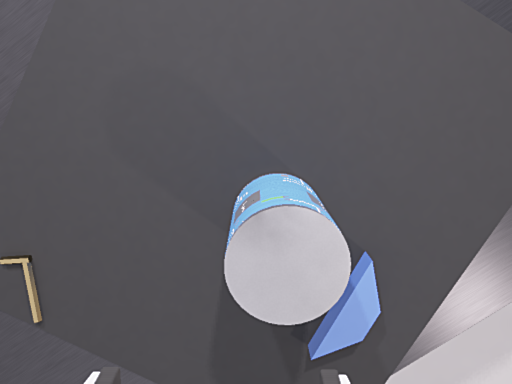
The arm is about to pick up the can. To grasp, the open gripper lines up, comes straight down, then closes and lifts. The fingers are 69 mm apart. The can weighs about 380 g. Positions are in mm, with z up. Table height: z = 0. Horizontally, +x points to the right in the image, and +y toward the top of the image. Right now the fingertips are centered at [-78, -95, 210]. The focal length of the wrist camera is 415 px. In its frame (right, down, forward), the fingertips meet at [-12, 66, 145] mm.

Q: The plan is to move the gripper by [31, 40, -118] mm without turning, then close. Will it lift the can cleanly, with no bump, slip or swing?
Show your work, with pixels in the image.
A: Open fingertips: [229, 194] and [342, 196]
Their height above the table: 92 mm
Way in: clear.
The fingers overlap it by 18 mm from their tips.
They meet a corner or a slope.
That's too steep for friction to hold.
Answer: No
